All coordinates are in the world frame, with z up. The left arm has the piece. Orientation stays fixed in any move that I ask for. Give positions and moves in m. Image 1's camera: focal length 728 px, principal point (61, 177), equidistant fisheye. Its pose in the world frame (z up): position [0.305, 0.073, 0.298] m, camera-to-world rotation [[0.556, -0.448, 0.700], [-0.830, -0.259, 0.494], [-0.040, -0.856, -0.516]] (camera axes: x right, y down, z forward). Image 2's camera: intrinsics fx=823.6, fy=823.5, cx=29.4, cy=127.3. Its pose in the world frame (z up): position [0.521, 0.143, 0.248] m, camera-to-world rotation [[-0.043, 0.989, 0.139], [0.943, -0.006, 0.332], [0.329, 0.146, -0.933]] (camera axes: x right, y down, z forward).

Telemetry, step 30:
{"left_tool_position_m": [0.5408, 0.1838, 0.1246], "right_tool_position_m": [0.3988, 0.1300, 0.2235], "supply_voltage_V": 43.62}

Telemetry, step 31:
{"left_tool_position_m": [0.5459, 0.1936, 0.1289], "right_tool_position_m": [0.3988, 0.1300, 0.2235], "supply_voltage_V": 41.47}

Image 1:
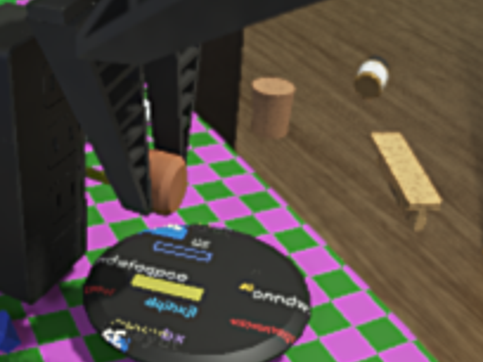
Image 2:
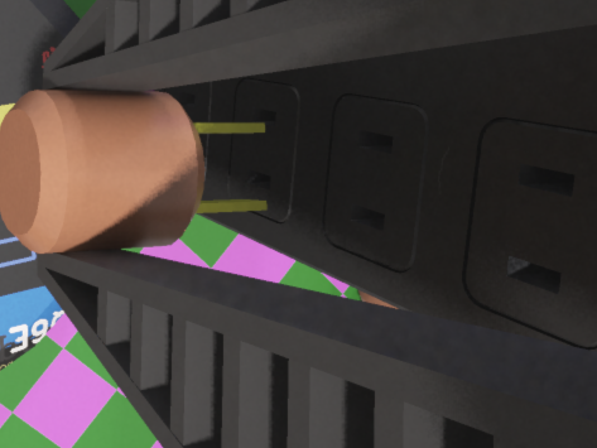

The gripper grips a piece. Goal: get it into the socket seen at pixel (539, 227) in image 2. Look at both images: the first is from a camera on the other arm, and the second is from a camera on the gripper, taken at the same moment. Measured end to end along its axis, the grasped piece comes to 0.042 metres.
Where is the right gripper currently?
[0.3988, 0.1300, 0.2235]

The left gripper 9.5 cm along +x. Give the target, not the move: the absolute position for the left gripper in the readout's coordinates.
[0.6409, 0.1936, 0.1289]

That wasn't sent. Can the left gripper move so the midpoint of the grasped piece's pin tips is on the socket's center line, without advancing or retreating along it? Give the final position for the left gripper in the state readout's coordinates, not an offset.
[0.5470, 0.1936, 0.1673]
